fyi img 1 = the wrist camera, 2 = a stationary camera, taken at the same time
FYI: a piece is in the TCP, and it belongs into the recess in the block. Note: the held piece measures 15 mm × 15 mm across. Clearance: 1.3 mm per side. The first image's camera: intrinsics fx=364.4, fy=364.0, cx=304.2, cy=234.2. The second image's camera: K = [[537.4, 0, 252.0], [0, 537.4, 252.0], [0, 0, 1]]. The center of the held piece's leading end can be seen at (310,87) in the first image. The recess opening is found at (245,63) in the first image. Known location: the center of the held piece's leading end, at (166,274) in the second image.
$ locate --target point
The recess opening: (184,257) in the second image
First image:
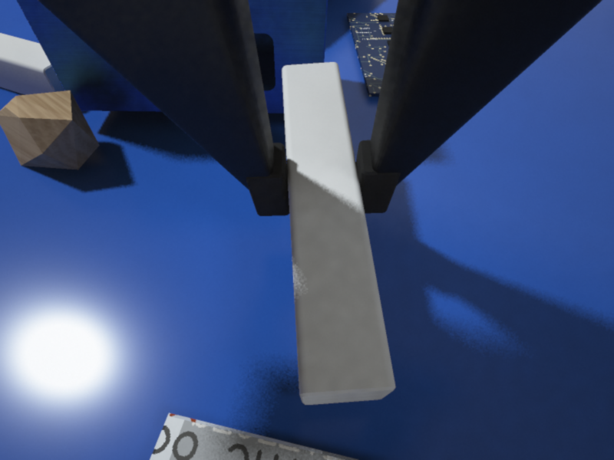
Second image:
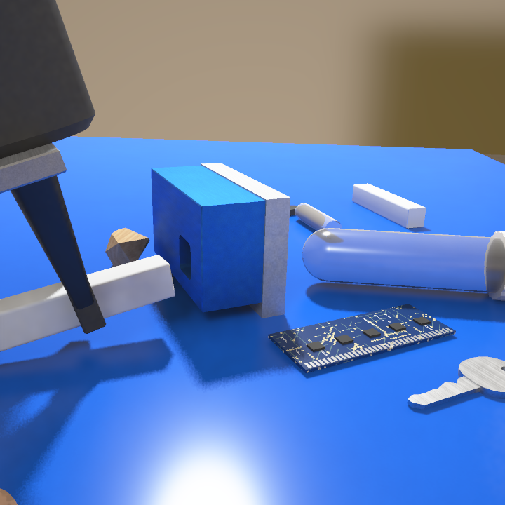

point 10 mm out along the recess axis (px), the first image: (242,80)
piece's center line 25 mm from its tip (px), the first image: (318,154)
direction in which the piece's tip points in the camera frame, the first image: [-0.07, -0.86, 0.50]
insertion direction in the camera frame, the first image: [0.00, -0.79, 0.62]
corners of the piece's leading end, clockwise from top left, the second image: (158,254), (169,263), (175,295), (164,285)
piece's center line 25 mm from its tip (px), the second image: (107,292)
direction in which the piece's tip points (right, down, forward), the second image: [0.88, -0.27, 0.40]
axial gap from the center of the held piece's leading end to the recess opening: 13.8 mm
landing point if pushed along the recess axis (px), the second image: (198,270)
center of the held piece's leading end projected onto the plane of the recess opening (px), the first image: (309,62)

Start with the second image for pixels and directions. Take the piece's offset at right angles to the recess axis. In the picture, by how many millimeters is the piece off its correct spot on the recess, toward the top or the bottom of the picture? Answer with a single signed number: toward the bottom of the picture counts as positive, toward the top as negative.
+6.7 mm

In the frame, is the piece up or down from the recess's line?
It's down from the line in the frame.

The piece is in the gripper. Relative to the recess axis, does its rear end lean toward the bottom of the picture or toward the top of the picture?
down

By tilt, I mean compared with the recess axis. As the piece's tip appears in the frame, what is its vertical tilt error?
Tip tilted up

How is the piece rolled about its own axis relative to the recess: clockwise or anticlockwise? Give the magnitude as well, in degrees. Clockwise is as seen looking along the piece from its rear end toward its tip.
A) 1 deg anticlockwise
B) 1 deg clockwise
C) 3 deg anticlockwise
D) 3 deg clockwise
C

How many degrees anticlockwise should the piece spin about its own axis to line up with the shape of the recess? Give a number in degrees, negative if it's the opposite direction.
-3

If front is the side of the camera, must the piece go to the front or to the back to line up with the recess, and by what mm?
To the back, 18.3 mm.

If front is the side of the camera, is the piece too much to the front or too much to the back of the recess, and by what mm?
Too much to the front, 18.3 mm.

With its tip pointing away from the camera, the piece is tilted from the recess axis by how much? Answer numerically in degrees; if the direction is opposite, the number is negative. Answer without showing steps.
1

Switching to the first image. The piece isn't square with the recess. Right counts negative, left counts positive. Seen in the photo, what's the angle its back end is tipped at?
-5°

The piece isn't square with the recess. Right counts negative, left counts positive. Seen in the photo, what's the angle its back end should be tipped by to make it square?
5°
